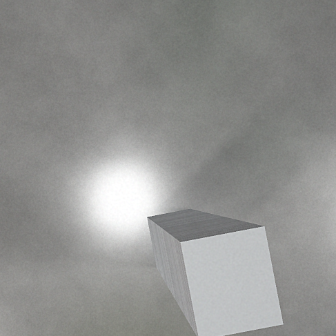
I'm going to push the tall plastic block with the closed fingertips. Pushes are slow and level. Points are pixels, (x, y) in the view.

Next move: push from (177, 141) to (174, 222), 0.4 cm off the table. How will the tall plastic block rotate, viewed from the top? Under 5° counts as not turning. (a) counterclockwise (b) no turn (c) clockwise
b
